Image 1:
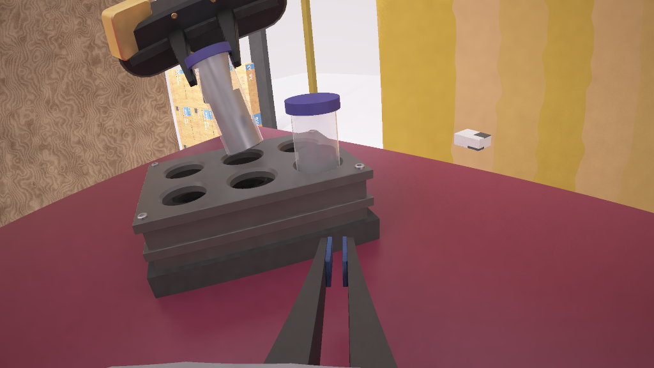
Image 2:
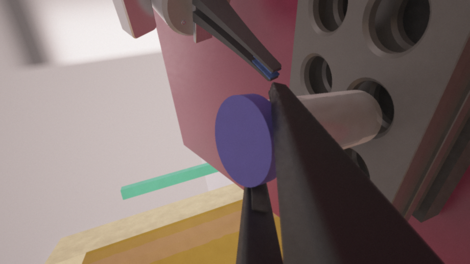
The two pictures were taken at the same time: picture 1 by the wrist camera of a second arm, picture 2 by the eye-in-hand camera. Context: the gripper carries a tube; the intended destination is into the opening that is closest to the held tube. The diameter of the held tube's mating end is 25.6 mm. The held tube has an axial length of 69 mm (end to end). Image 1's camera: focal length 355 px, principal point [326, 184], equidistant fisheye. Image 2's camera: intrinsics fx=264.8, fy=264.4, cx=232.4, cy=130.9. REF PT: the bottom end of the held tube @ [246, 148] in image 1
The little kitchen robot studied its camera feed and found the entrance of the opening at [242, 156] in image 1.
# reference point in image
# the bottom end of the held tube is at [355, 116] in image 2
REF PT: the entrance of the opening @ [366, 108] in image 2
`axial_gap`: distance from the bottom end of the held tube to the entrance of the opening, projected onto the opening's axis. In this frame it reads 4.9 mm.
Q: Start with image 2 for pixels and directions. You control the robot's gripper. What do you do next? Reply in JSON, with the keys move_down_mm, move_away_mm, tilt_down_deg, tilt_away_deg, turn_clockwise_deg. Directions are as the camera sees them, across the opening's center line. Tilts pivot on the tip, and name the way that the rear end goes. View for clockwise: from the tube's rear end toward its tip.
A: {"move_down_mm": -2.3, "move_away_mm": -2.6, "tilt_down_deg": 2, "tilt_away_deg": 17, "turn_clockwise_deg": 0}
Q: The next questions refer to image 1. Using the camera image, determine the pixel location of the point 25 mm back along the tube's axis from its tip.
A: [231, 113]
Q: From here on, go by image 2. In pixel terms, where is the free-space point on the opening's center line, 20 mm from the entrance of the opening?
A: [332, 118]
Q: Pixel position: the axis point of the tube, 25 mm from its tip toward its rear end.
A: [322, 123]
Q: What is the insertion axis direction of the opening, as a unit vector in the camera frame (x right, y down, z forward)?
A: [0.92, -0.23, 0.30]
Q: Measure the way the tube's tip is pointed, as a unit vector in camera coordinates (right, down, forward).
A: [0.81, -0.15, 0.56]
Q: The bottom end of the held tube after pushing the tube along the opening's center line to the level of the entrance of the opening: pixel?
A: [363, 114]
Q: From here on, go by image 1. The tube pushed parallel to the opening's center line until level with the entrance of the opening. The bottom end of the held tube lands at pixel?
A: [247, 155]
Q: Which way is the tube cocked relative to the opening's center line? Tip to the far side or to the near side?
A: near side
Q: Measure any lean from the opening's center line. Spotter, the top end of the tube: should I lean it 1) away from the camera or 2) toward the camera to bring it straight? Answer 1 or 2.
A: 2
